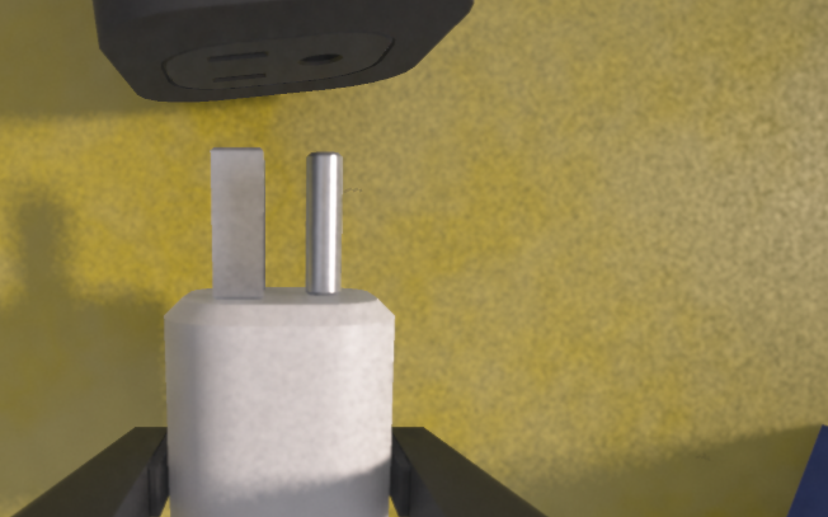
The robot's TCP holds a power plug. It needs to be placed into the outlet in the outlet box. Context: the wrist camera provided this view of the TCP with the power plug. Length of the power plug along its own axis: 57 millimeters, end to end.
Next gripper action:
Tilt the power plug's back end 5.8 degrees right, pivoting on its tip. Turn it 2.4 degrees clockwise, as seen from its back end. Shift the power plug 0.0008 m right and 0.0055 m to the far side. Then slide it straight in.
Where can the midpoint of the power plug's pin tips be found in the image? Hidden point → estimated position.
(279, 153)
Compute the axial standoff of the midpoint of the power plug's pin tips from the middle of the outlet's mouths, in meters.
0.0120 m
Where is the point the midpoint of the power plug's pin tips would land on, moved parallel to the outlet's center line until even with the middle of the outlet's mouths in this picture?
(269, 55)
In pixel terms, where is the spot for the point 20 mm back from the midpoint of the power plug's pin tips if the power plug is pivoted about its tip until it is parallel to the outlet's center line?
(294, 306)
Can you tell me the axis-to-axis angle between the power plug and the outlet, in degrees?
5.8 degrees
